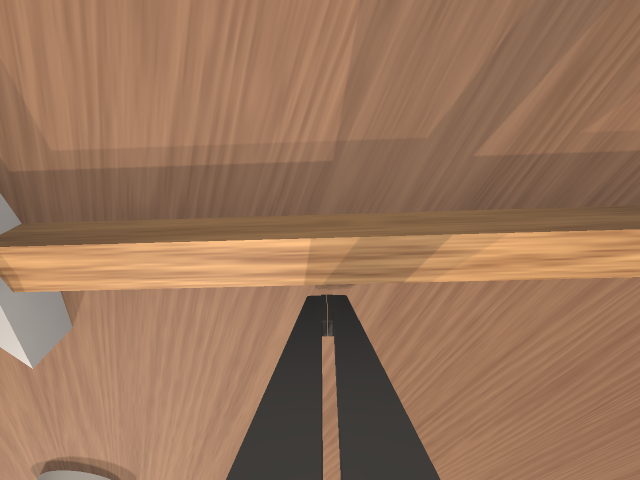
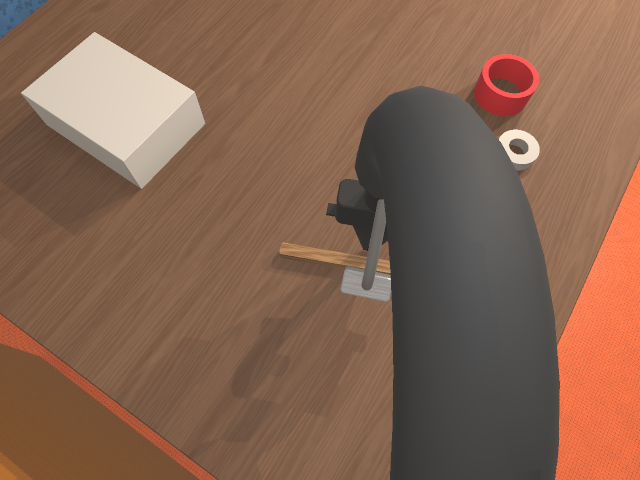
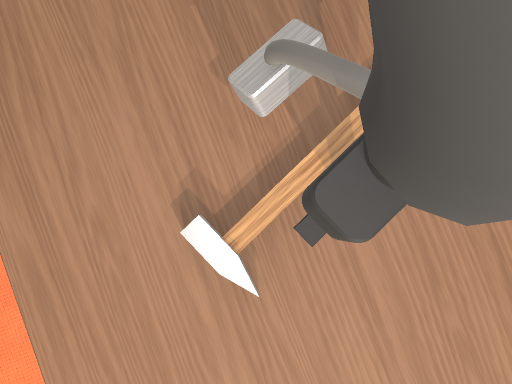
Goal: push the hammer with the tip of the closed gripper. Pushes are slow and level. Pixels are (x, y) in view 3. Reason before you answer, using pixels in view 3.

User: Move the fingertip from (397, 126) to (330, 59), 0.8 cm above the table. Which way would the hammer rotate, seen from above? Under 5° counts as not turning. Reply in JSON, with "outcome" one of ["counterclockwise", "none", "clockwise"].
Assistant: Center of mass: (237, 234)
Looking along the push, its line passes 16.2 cm right of the center of mass.
Pushing on the right turns it counterclockwise.
Answer: {"outcome": "counterclockwise"}
